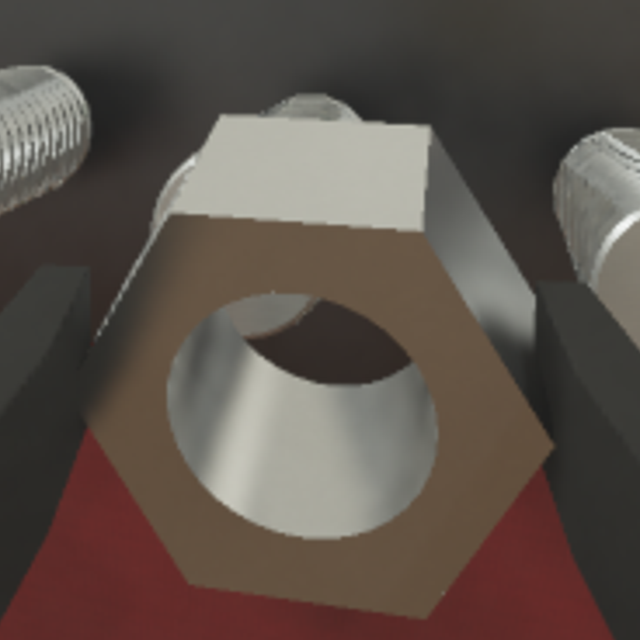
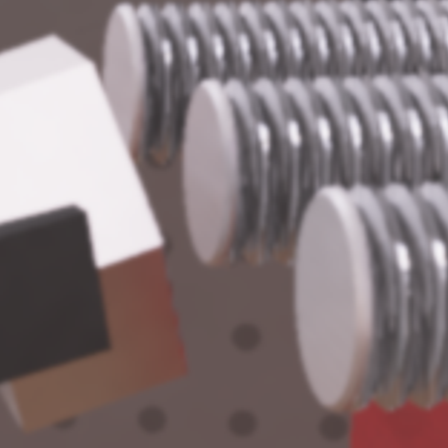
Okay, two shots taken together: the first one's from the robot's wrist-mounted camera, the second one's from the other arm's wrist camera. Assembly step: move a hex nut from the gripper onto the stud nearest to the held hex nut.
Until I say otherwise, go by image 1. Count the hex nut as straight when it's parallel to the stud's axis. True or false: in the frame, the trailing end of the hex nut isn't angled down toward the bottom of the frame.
False

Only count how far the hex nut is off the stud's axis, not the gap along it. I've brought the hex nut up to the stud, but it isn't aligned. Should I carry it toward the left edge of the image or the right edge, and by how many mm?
The left edge, 13 mm

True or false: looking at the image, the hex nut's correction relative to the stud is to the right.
False

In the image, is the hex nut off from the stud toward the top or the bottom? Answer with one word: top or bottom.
bottom

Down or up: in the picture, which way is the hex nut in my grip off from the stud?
down

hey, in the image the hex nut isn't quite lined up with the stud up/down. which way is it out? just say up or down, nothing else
down
